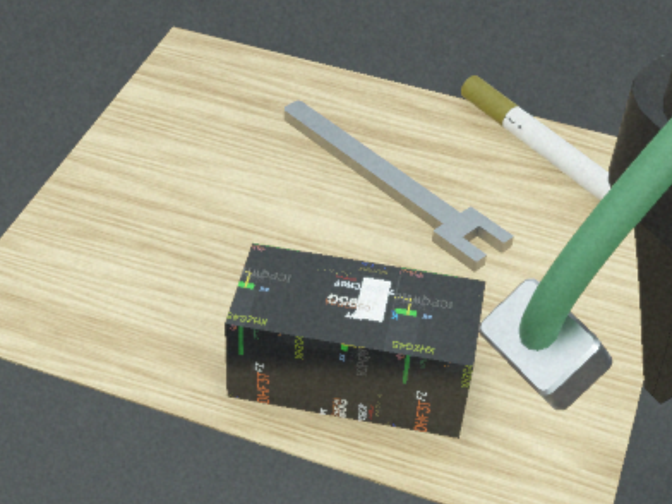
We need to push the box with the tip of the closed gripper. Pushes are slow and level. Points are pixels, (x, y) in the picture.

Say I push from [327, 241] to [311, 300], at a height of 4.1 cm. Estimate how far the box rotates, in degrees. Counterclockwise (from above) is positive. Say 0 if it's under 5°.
22

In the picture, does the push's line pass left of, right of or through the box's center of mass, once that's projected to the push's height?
Left of it

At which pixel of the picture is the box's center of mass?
[354, 339]

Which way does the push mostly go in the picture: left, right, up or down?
down
